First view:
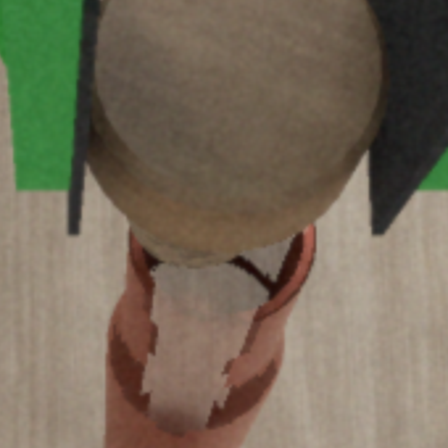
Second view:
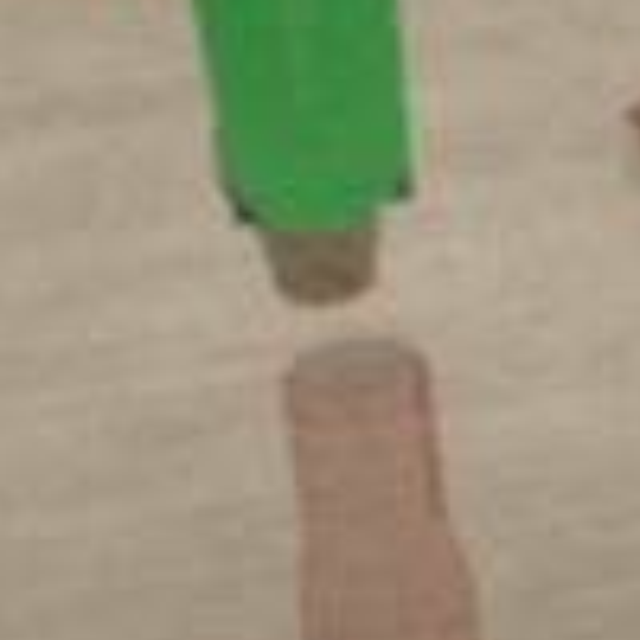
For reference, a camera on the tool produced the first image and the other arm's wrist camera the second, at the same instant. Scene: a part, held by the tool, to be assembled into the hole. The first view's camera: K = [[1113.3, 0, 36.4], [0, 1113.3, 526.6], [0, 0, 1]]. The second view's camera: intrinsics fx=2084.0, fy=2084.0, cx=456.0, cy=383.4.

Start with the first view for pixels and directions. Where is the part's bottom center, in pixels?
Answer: (194, 202)
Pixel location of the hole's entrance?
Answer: (222, 236)
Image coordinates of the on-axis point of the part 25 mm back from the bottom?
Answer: (236, 65)
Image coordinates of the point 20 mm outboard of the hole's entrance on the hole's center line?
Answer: (244, 150)
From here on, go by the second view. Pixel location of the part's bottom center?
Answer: (327, 281)
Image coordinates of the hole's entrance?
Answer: (353, 370)
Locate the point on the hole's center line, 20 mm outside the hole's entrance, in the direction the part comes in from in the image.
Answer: (335, 242)
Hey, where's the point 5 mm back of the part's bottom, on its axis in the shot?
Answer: (322, 250)
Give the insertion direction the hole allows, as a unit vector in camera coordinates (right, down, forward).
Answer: [0.10, 0.87, 0.48]
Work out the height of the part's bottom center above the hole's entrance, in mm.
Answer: 12 mm
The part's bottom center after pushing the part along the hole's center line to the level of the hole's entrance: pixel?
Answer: (338, 358)
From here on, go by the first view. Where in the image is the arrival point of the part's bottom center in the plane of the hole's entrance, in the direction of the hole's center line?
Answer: (185, 251)
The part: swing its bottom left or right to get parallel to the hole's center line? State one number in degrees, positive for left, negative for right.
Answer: -3
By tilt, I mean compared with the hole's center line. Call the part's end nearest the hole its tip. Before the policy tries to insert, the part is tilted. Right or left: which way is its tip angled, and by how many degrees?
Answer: Left, 3 degrees
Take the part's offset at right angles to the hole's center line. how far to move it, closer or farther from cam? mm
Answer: farther, 3 mm
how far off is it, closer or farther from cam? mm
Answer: closer, 3 mm
